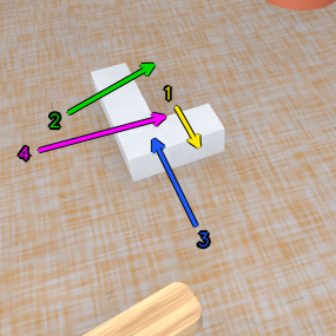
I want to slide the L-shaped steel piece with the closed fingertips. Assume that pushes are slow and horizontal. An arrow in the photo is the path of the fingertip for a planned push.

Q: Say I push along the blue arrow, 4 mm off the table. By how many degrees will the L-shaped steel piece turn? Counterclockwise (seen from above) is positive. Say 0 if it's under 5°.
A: 0
